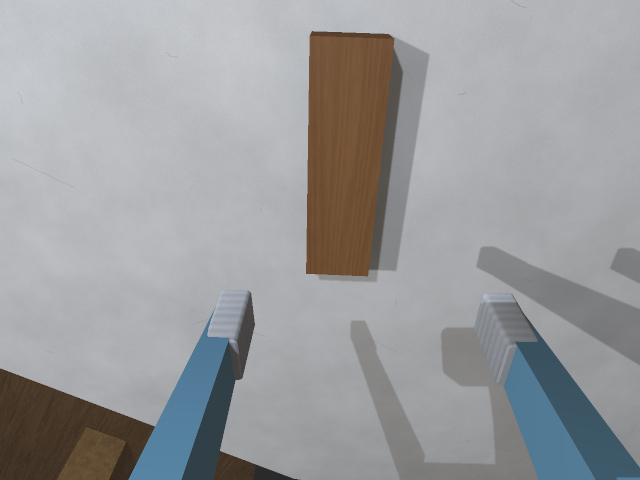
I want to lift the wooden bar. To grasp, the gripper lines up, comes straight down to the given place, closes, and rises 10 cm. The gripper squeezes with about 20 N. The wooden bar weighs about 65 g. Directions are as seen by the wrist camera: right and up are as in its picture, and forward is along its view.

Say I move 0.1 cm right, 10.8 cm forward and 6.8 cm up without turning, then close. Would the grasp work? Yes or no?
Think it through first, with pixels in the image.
Open fingertips: [285, 155] and [405, 155]
Their height above the table: 0.2 cm
Way in: clear.
The fingers overlap it by 2.0 cm from their tips.
Width at the pads: 3.7 cm
Once gripped, the pads press on it head-on.
Weight: about 65 g
Center of mass: [342, 166], 0.3 cm horizontally from the middle of where it's gripped
The pads can hold that.
Answer: Yes
